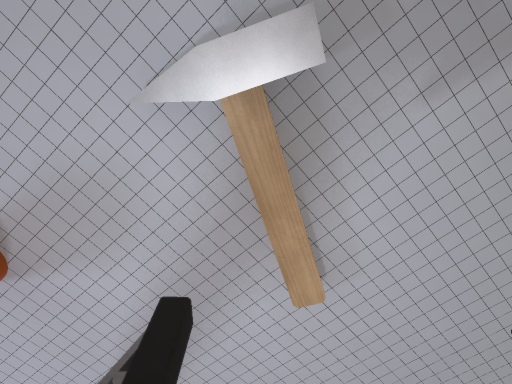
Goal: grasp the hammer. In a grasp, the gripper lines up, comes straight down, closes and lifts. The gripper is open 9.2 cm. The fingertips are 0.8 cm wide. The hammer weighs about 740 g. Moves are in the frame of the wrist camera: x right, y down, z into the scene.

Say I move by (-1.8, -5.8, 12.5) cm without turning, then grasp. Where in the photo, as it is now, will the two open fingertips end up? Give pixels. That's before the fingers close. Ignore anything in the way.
(205, 159) and (334, 161)

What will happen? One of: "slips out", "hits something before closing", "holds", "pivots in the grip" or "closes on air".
pivots in the grip
